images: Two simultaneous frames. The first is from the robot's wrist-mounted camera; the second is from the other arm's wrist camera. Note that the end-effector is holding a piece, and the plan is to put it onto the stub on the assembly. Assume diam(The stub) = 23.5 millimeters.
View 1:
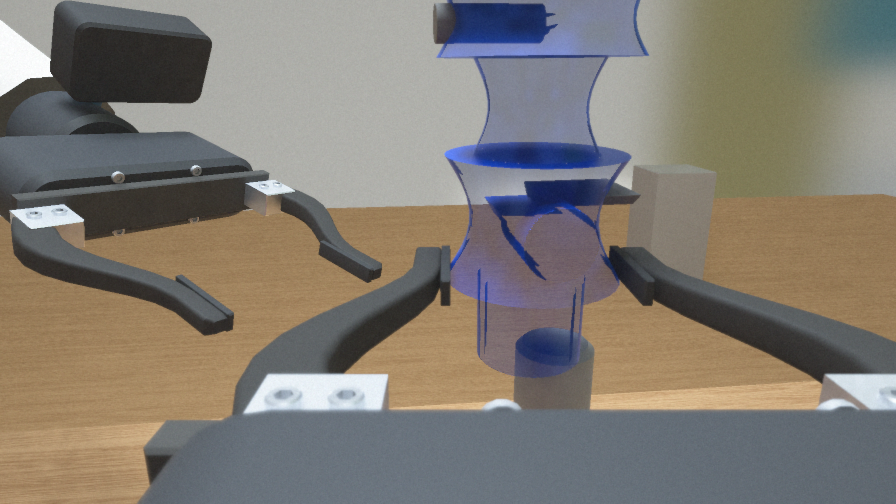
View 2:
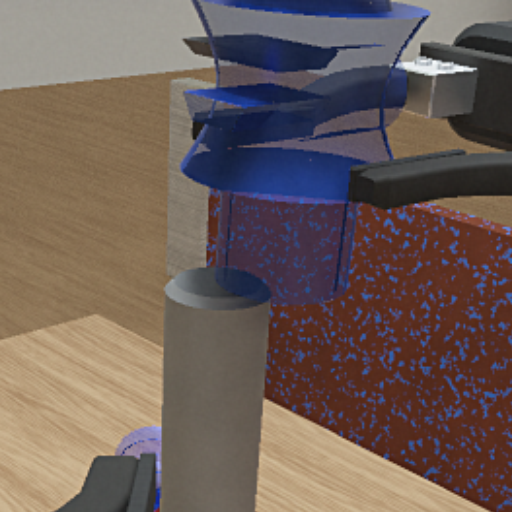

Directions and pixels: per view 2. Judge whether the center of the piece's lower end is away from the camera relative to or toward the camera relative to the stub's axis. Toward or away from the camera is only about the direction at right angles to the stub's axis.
Toward
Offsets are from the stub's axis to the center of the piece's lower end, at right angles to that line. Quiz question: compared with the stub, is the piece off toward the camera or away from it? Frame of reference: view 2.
Toward it
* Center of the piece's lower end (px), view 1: [527, 351]
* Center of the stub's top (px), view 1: [554, 341]
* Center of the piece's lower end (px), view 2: [280, 281]
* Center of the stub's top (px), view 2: [218, 281]
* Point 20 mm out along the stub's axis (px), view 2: [222, 190]
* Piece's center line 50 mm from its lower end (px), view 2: [305, 35]
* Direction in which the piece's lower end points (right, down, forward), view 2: [-0.06, 0.87, 0.49]
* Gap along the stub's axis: 1.3 mm
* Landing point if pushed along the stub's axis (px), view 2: [280, 287]
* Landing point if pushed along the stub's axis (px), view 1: [527, 356]
